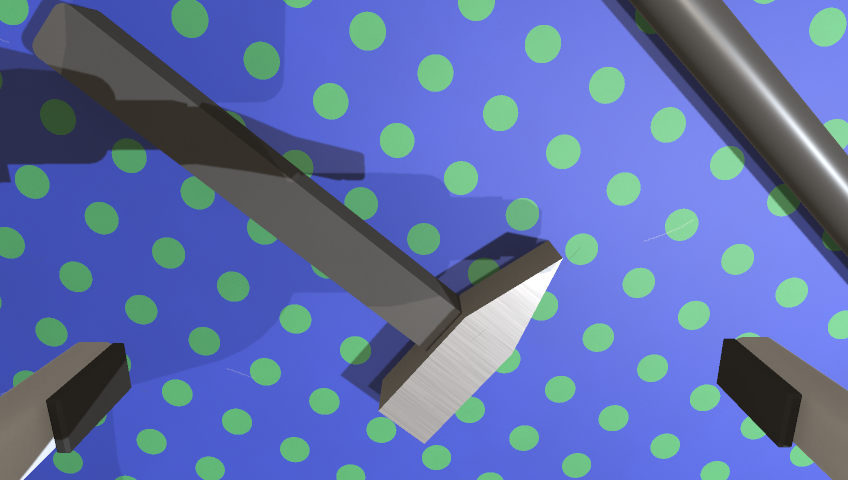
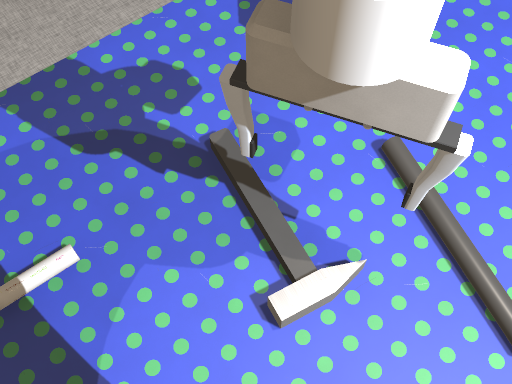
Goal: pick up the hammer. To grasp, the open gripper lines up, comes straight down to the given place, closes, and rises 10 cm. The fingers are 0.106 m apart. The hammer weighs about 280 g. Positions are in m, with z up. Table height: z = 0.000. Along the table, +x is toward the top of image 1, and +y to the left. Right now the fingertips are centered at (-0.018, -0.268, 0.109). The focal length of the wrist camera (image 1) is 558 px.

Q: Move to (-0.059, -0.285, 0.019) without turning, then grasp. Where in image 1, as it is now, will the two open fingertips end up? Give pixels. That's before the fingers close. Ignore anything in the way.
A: (322, 344) and (620, 342)

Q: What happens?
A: It's held firmly, and lifts cleanly.

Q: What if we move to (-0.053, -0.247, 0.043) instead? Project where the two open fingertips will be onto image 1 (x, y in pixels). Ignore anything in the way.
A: (184, 362) and (524, 359)

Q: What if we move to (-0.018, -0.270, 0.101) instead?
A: (162, 343) and (708, 339)

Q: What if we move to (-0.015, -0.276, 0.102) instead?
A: (188, 330) and (742, 326)

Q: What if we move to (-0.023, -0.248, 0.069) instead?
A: (132, 304) and (553, 301)

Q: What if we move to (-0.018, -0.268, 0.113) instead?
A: (117, 376) and (730, 371)

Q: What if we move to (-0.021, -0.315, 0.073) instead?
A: (397, 302) and (830, 299)

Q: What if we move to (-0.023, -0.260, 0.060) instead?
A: (193, 290) and (591, 288)
